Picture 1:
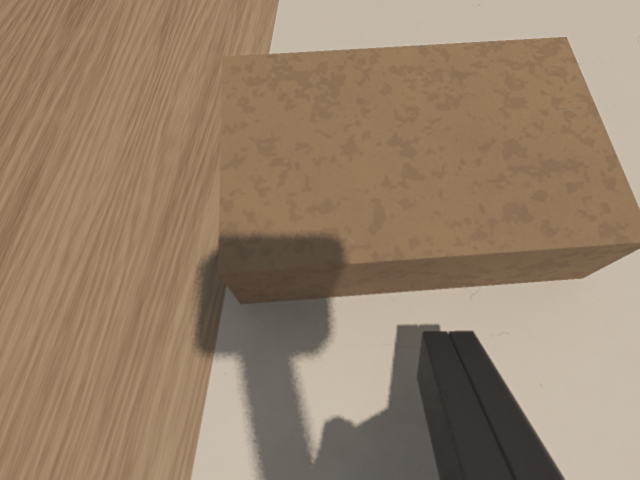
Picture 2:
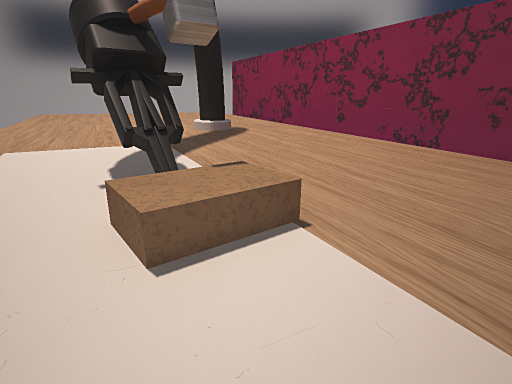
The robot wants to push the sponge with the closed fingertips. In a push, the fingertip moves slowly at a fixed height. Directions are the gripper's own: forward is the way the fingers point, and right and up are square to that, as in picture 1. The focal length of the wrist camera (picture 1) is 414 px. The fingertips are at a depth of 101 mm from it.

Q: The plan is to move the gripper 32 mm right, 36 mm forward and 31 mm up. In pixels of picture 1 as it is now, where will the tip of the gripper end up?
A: (532, 185)

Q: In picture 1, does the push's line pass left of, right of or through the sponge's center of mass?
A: Right of it

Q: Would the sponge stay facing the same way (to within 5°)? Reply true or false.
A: false

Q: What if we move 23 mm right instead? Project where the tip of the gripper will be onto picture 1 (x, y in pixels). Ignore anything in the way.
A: (538, 354)

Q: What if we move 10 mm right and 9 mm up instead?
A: (492, 325)
